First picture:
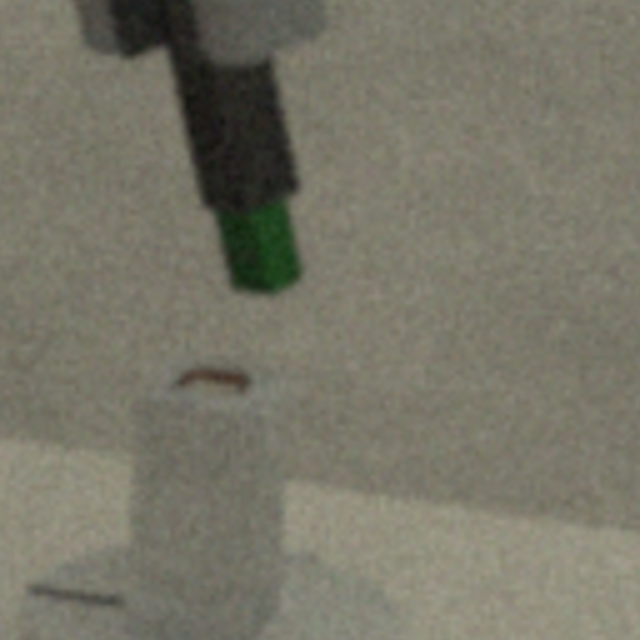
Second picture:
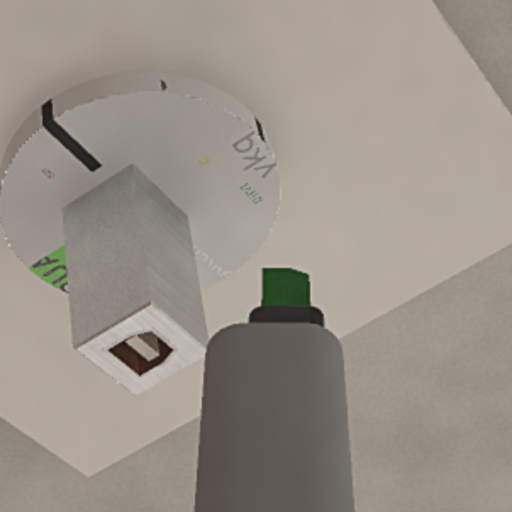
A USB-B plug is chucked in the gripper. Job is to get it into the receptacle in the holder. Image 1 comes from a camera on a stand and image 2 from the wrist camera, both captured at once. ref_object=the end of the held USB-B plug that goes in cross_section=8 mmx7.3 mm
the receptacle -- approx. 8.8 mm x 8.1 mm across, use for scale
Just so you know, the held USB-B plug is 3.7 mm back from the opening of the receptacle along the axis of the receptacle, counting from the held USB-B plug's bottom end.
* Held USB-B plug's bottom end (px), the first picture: (270, 285)
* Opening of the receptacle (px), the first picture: (215, 381)
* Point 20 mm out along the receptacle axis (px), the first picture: (223, 233)
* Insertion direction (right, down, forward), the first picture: [-0.09, 0.91, 0.40]
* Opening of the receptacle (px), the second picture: (143, 351)
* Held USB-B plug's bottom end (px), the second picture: (285, 289)
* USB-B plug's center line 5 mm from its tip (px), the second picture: (285, 306)
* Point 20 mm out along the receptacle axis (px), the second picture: (154, 447)
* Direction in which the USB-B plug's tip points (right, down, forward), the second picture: [0.00, -0.57, 0.82]
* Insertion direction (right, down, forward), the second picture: [-0.15, -0.73, 0.67]
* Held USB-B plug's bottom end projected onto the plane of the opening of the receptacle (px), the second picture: (281, 272)
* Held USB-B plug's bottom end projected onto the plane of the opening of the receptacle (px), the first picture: (269, 311)

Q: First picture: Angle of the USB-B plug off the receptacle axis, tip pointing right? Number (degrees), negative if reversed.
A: 15.1

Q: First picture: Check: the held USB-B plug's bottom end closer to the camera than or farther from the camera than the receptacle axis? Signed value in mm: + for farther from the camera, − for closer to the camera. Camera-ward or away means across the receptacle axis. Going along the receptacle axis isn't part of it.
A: 26

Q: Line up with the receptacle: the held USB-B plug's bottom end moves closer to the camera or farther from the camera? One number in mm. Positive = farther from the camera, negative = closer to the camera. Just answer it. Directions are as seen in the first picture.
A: -26

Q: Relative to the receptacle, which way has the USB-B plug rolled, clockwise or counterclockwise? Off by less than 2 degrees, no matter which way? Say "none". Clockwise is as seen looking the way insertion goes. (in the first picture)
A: Clockwise

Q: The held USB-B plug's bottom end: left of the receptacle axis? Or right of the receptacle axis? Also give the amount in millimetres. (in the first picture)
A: 7 mm right

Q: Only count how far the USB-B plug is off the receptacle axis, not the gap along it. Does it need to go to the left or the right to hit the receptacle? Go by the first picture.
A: left

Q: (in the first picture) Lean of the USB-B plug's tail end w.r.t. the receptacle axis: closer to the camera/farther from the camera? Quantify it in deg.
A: 3.4 degrees farther
